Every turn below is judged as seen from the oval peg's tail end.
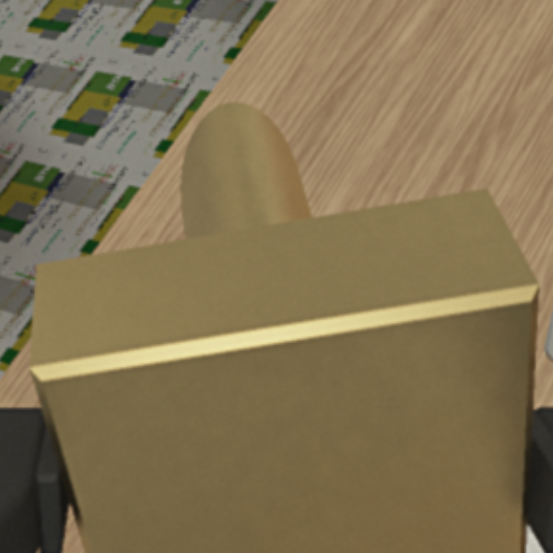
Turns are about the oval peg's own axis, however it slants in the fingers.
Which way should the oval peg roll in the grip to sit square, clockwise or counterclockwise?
clockwise
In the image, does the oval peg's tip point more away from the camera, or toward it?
away
